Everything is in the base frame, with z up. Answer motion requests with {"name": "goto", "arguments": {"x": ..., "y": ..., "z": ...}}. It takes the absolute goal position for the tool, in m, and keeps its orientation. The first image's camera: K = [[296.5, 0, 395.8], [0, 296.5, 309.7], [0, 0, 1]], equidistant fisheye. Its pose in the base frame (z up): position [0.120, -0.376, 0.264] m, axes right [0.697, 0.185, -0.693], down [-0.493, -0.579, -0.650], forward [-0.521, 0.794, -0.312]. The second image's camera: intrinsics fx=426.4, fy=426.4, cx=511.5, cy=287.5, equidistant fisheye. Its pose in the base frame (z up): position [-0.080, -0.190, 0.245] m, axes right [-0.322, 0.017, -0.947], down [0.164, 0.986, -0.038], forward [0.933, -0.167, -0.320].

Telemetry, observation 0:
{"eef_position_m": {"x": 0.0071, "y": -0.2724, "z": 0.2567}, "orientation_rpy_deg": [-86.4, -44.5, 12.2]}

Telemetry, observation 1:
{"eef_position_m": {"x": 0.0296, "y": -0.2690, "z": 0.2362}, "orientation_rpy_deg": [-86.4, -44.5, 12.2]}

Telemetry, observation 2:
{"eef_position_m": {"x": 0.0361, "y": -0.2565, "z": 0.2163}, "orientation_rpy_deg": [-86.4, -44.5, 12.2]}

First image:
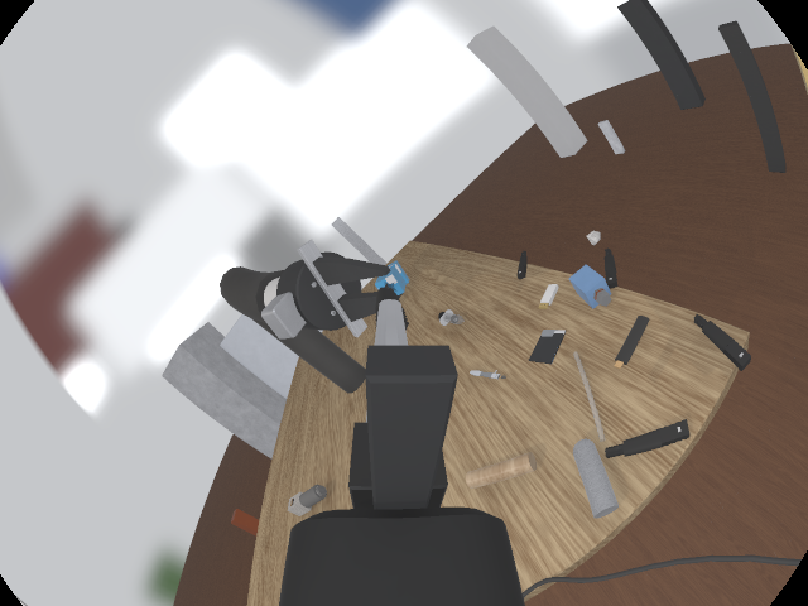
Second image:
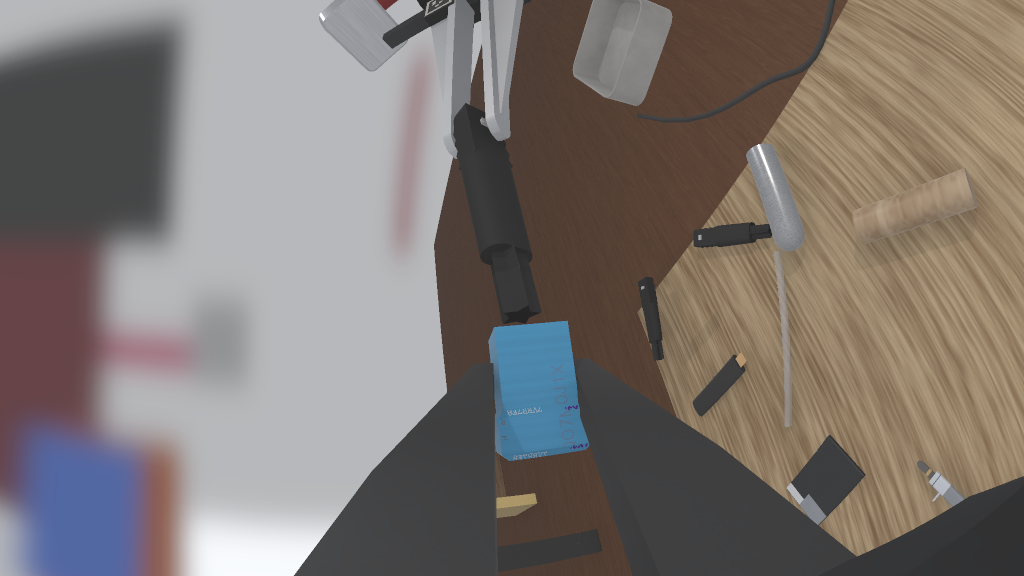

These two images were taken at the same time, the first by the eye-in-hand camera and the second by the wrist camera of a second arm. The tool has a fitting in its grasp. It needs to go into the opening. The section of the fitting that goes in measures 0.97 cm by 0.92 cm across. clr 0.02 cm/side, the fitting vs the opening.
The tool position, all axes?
{"x": 0.0361, "y": -0.2565, "z": 0.2163}
